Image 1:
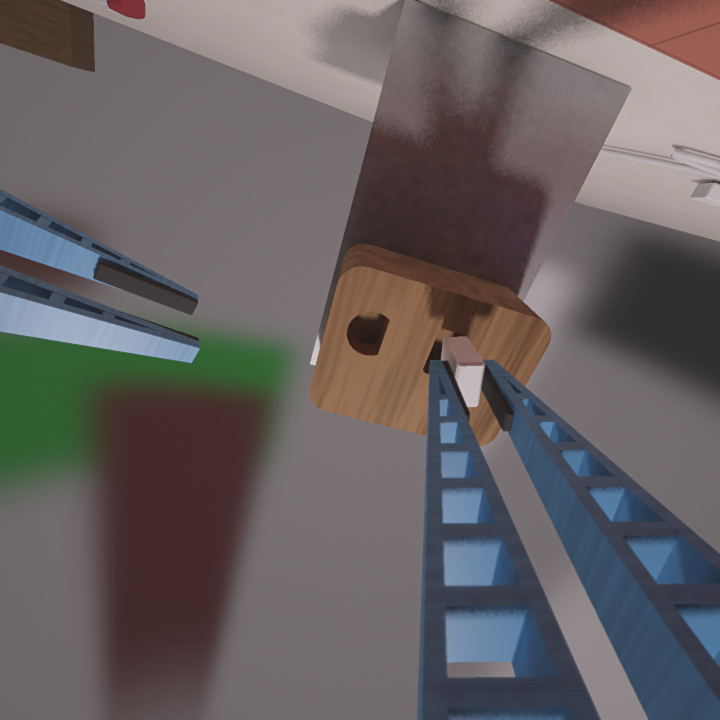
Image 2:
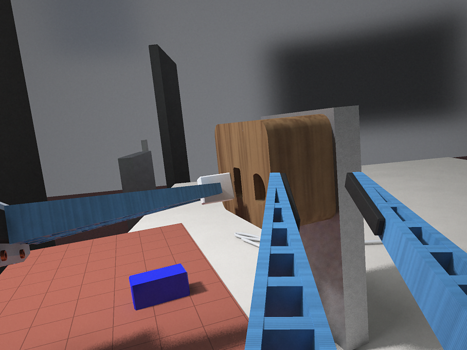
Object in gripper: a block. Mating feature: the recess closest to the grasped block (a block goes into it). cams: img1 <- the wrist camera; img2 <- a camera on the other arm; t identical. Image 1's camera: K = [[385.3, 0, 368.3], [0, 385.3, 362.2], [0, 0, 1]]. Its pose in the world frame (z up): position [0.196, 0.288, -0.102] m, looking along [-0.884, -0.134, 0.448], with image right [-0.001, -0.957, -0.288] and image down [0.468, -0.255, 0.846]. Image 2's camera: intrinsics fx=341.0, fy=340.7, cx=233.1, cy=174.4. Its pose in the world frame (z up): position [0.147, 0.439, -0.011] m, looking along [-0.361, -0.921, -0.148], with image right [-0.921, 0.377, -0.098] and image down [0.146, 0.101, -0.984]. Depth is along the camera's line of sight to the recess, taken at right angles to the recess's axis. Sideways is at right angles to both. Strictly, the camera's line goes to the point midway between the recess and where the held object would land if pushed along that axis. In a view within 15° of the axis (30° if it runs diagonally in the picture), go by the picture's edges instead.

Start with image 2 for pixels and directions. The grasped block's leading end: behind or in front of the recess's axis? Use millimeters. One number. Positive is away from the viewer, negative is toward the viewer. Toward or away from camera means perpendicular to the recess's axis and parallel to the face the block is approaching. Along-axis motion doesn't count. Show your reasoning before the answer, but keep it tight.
Image 2: leading end at (231, 186), recess at (237, 182)
Image 1: leading end at (452, 356), recess at (444, 354)
Let g be the gap along the axis, d the offset away from image 2's camera, and s the offset downward in image 2
s ≈ 1.5 mm
In image 2 it looks 4.5 mm out along the axis: 0.93 g + 0.37 d = 4.5
In image 1 it looks 2.4 mm across the axis (right is positive): 0.87 d + 0.49 s = 2.4
Solving: g = 4.1 mm, d = 1.9 mm
Answer: 1.9

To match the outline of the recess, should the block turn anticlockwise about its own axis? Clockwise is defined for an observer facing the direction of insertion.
no

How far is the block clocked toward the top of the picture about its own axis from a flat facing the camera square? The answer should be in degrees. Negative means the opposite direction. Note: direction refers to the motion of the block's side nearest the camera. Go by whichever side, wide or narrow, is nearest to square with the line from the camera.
6

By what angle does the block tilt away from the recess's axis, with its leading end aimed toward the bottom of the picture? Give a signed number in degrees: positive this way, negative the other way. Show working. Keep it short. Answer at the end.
Leading end at (231, 186)
10 mm back along its center line: (216, 188)
If it were straight, that would be at (216, 188)
The difference has a component of 0.2 px toward the top of the picture
At about 1.61 px/mm, that's 0.2 / 1.61 = 0.1 mm
Its tail end leans asin(0.1 / 10) = 1° that way, so its leading end points toward the bottom of the picture
Answer: 1
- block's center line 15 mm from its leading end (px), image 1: (464, 378)
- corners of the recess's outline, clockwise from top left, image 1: (440, 328), (469, 336), (449, 379), (421, 372)
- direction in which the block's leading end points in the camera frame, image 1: [-0.06, -0.48, 0.87]
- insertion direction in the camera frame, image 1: [0.00, -0.47, 0.88]
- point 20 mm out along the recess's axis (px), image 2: (207, 187)
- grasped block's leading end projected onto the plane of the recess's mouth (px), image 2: (237, 185)
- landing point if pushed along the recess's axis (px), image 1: (450, 351)

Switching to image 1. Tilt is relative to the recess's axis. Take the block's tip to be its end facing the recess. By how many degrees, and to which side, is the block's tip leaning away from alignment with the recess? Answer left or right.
3 degrees, left

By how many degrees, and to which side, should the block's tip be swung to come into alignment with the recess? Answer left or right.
3 degrees, right

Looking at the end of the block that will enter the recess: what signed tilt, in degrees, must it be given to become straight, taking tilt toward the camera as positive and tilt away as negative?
-2°

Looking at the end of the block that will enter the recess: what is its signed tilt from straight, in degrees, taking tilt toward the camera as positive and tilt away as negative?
2°
